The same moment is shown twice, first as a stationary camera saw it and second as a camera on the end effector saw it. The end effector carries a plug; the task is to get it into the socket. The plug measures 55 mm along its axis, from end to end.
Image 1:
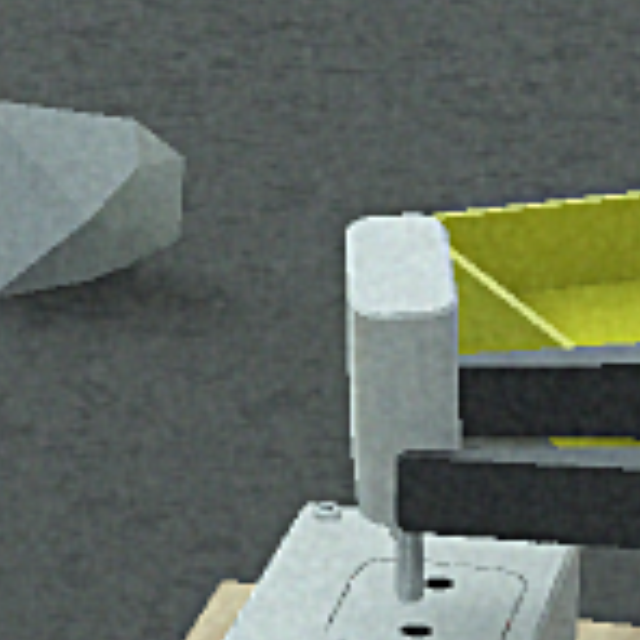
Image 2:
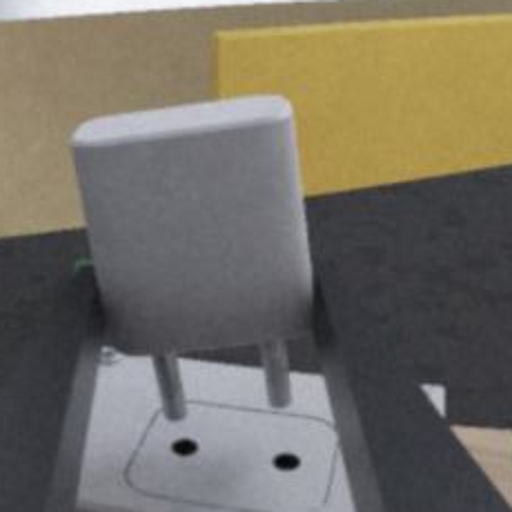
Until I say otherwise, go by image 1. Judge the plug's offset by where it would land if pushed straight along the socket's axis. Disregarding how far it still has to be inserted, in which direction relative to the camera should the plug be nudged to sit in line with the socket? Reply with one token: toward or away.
away
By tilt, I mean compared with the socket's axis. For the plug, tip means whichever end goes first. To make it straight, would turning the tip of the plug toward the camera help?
Yes
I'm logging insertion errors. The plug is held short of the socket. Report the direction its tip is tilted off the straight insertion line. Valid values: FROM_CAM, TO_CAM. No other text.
FROM_CAM
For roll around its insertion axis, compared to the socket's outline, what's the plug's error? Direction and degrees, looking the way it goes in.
Counterclockwise 16°
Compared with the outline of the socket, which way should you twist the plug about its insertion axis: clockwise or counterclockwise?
Twist it clockwise.
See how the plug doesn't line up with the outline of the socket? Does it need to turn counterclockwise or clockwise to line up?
clockwise
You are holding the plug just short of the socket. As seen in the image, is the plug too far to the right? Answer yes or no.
No
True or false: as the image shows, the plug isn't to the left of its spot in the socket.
False
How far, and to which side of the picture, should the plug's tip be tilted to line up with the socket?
2° to the left
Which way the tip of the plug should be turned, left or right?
It should be turned to the left.
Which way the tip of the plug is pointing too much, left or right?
It points too much to the right.
